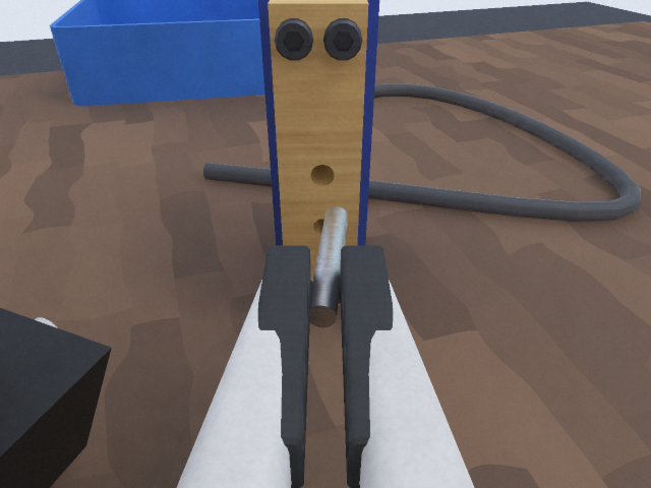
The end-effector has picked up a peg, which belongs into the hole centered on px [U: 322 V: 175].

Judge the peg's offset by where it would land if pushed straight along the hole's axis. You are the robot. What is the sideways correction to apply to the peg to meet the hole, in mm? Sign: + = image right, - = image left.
-2.7 mm
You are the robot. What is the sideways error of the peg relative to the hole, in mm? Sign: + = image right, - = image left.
+2.7 mm
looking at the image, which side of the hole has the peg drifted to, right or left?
right
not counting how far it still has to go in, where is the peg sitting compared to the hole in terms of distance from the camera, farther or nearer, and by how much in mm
farther, 5.5 mm
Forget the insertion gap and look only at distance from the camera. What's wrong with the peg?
Too far from the camera.
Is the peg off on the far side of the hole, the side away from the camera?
Yes
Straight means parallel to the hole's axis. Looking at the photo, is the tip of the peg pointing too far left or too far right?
It's pointing too far right.
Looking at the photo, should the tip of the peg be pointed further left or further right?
It should be pointed further left.
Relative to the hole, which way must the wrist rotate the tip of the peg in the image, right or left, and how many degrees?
Left, 6 degrees
